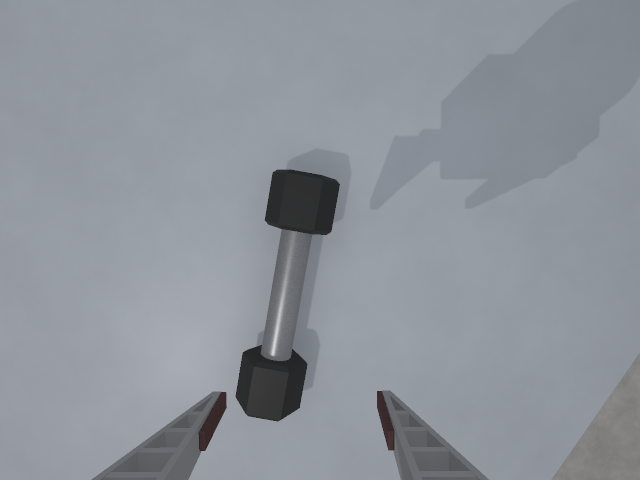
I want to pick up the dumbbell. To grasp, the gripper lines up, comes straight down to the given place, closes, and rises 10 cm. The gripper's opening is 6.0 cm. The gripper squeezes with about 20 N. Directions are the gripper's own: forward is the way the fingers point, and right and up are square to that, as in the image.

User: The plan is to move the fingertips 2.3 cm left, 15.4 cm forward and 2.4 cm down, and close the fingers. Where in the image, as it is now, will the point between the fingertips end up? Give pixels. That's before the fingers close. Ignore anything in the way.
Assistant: (283, 335)

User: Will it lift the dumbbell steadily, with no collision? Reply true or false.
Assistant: false

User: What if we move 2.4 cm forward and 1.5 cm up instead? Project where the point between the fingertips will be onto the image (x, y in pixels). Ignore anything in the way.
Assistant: (304, 343)

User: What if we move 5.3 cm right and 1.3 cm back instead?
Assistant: (444, 415)

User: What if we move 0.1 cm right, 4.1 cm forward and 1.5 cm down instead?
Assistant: (308, 389)

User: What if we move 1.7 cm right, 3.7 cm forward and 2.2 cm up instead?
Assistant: (340, 319)
